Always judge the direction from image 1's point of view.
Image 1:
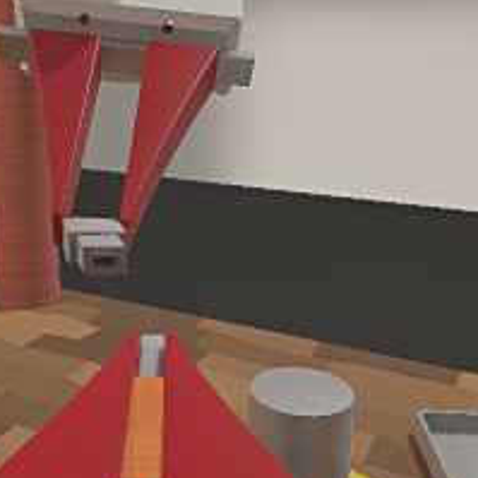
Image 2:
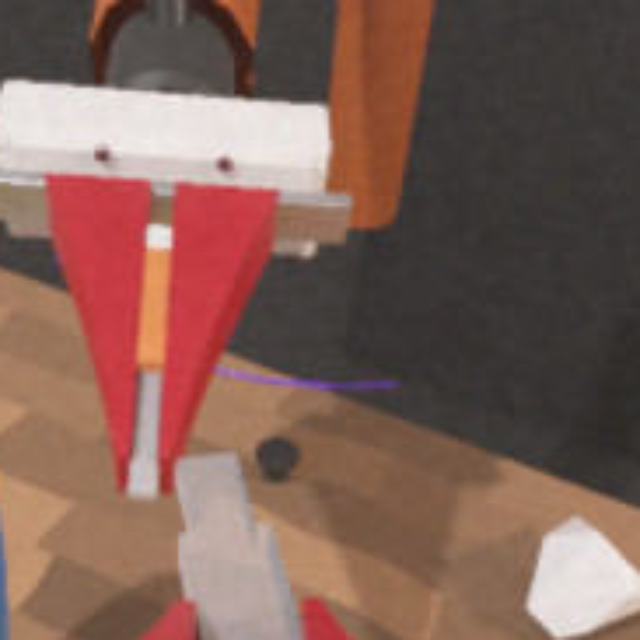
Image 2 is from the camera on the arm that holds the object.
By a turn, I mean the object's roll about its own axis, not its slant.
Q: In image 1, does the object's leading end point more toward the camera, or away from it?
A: Toward
